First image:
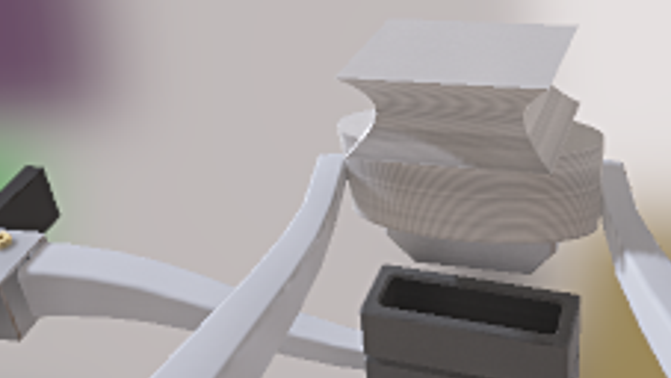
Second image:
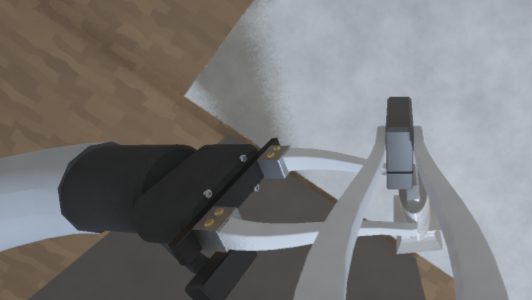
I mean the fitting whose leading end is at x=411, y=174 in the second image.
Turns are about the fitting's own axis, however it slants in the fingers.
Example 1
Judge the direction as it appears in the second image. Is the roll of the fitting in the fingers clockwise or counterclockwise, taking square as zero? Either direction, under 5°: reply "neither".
Counterclockwise
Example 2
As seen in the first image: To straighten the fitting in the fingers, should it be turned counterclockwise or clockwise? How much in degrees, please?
15° counterclockwise
